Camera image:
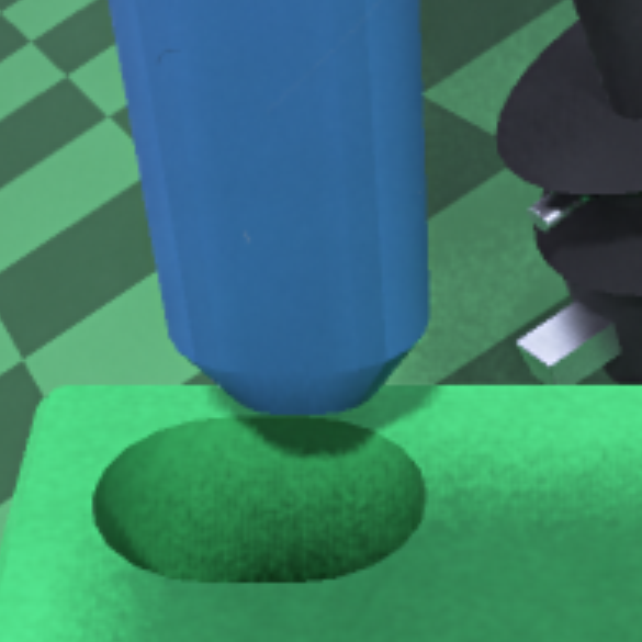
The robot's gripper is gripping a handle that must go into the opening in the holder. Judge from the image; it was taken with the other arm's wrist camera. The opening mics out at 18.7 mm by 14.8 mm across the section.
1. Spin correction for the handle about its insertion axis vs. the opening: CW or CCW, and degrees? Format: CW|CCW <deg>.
CCW 3.3
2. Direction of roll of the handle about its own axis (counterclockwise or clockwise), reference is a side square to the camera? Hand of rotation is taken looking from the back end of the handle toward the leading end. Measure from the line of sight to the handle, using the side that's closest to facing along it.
Clockwise
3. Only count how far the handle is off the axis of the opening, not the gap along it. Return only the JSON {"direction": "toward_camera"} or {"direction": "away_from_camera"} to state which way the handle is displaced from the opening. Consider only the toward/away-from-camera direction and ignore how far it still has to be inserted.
{"direction": "away_from_camera"}
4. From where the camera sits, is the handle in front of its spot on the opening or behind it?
behind
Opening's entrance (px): [259, 495]
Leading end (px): [305, 381]
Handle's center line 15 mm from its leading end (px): [277, 116]
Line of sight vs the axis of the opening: 52.1 deg
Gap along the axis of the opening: 5 mm
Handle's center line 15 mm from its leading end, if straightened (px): [292, 115]
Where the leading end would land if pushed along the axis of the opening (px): [308, 449]
